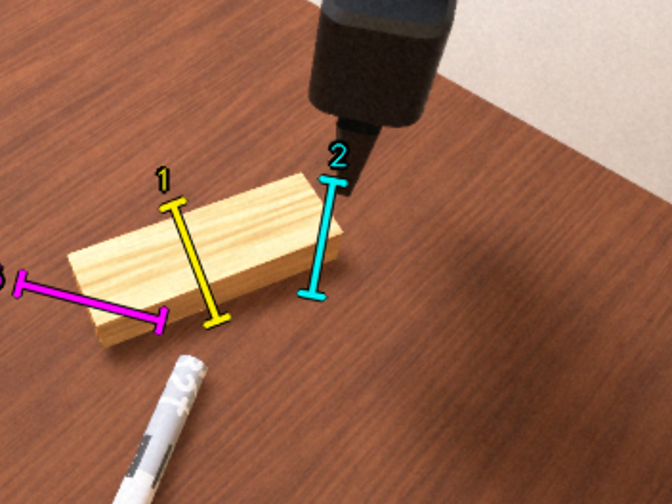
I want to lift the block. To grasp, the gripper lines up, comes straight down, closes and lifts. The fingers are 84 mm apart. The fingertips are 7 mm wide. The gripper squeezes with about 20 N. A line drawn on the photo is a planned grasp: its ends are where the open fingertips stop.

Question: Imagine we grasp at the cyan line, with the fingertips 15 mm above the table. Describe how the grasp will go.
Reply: It slips out as the fingers close.
